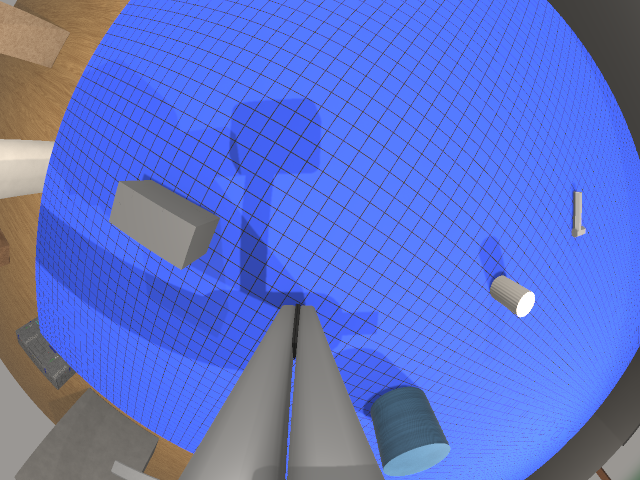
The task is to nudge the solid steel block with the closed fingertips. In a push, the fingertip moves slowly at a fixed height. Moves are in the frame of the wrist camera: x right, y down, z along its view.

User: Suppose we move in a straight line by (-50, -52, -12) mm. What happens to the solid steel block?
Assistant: It slides, and turns counterclockwise by about 10° (seen from above).
